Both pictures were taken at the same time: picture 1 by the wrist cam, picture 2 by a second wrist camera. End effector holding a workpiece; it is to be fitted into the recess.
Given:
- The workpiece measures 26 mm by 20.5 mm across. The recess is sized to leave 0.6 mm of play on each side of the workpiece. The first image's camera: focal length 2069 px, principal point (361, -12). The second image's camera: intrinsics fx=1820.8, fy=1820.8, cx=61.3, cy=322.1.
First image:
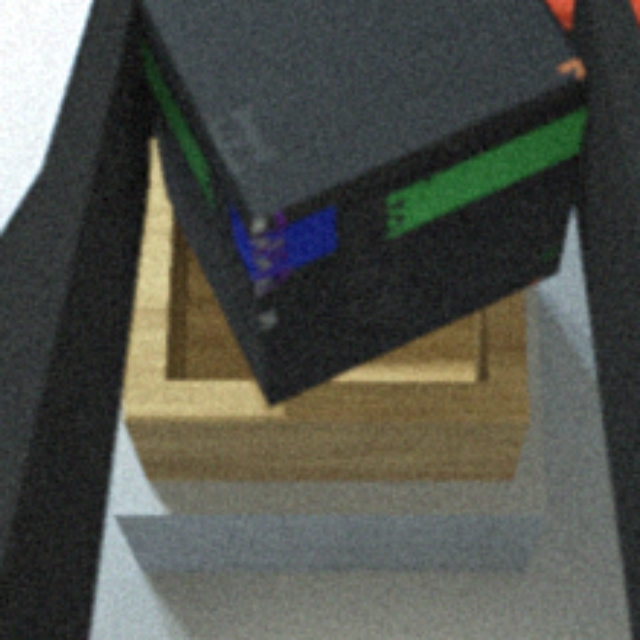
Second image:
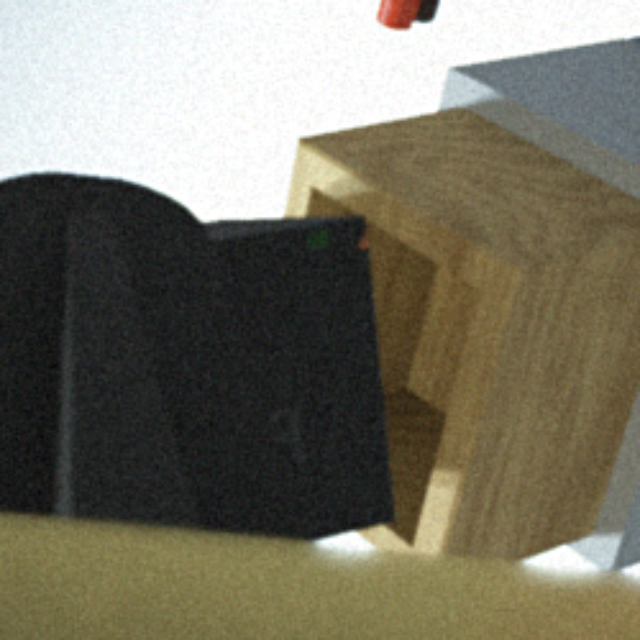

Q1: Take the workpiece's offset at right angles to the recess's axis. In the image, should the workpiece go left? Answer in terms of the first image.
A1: Yes
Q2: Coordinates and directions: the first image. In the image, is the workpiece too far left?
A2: No
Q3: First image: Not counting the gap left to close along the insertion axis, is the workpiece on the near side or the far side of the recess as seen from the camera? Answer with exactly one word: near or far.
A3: near
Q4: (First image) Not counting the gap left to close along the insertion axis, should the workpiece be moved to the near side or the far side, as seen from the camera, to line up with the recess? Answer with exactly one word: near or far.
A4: far
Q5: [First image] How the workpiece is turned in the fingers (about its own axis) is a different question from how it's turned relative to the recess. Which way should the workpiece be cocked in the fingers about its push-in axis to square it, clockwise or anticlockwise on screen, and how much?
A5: clockwise, 26°
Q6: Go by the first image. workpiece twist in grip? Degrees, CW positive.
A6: -26°
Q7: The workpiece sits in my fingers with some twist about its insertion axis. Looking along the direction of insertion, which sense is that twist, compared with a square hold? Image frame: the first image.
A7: Counterclockwise
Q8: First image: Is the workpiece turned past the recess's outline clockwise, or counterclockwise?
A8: counterclockwise
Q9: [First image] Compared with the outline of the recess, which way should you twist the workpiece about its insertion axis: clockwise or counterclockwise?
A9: Twist it clockwise.
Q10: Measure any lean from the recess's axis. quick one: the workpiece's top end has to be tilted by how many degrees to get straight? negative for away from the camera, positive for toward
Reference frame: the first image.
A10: +5°
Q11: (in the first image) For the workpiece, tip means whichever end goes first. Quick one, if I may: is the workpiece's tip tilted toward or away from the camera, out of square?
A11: Toward
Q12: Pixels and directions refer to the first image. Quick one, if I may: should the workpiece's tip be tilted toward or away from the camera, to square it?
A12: Away
